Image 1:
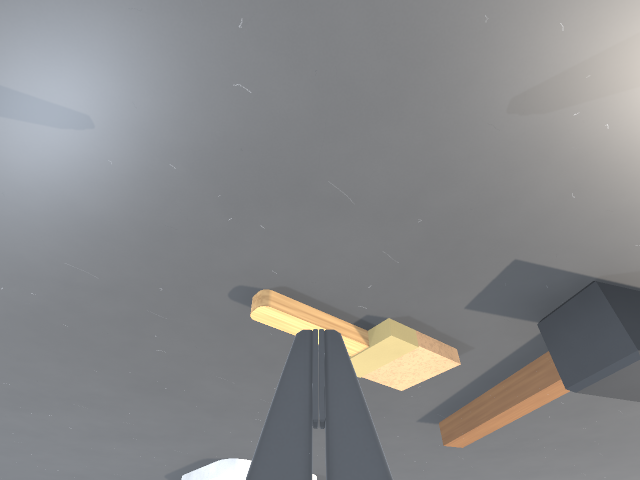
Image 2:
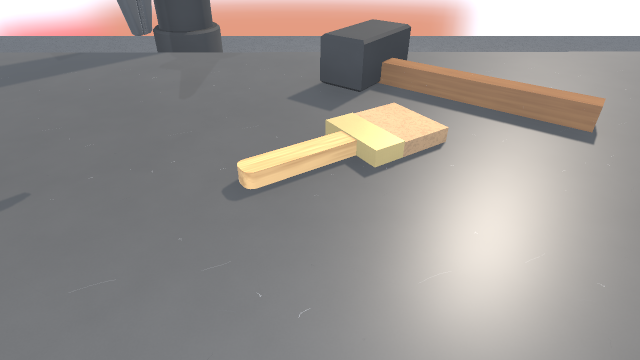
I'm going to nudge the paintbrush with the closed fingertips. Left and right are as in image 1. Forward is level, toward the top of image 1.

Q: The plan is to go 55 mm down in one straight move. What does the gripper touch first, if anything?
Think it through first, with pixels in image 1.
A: Path of the gripper's tip: [318, 333] to [317, 217]
Height above the table: 77 mm to 22 mm
Nothing is in the way.
Answer: Nothing
